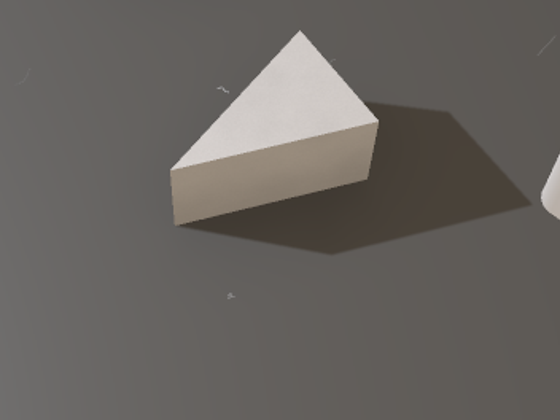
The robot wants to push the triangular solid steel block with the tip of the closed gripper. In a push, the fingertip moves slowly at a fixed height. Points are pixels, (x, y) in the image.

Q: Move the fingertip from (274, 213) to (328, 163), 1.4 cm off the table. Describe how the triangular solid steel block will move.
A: It slides, and turns counterclockwise by about 15° (seen from above).
